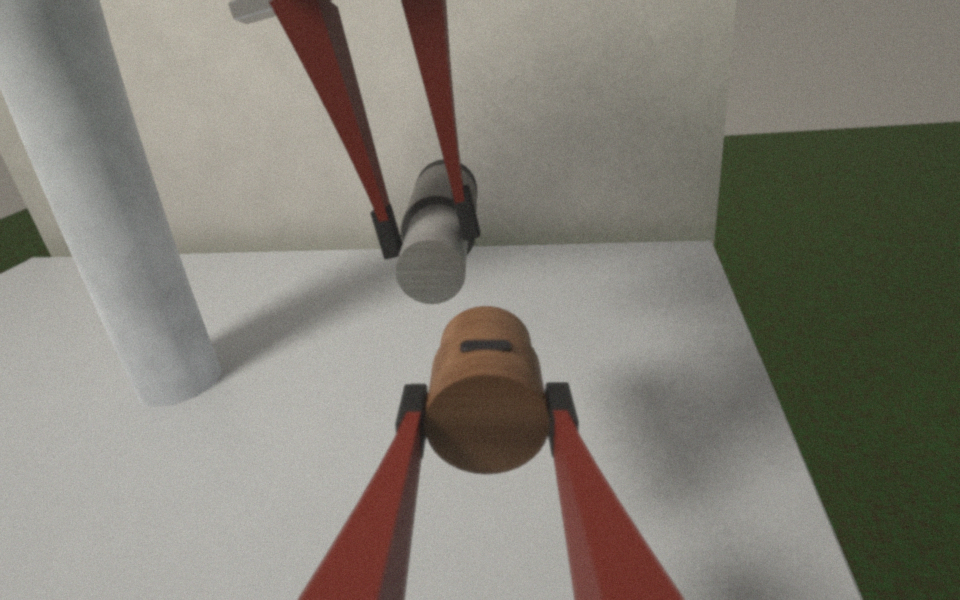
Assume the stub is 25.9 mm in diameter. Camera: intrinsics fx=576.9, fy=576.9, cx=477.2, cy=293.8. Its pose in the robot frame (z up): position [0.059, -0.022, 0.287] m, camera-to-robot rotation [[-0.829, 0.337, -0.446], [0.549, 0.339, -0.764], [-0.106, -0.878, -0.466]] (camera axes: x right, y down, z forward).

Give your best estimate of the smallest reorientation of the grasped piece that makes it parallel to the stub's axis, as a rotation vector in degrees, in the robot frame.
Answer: [0, 0, 0]
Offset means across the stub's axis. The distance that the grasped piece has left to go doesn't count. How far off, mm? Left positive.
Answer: -21 mm
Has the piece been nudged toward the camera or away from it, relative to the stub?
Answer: Away from it
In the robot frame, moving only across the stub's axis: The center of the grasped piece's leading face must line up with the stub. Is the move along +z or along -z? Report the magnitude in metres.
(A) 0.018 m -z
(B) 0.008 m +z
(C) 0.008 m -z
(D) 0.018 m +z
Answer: D
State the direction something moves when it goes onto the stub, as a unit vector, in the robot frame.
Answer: [-0.55, -0.83, -0.03]
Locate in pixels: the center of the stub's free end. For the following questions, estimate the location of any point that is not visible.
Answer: (430,273)
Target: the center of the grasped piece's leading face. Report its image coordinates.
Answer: (485,345)
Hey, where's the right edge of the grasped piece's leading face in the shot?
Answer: (530,349)
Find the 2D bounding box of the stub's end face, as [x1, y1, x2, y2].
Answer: [395, 240, 465, 304]
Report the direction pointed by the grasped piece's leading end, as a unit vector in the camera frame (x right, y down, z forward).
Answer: [0.01, -0.44, 0.90]
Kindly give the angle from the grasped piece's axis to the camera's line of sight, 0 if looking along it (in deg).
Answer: 31°
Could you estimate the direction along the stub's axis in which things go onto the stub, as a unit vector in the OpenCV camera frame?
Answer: [0.01, -0.44, 0.90]
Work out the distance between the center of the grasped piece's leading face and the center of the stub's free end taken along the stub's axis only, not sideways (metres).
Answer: 0.024 m
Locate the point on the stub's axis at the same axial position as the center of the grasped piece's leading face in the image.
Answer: (424,303)
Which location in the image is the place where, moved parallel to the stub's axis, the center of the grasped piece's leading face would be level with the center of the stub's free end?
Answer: (485,312)
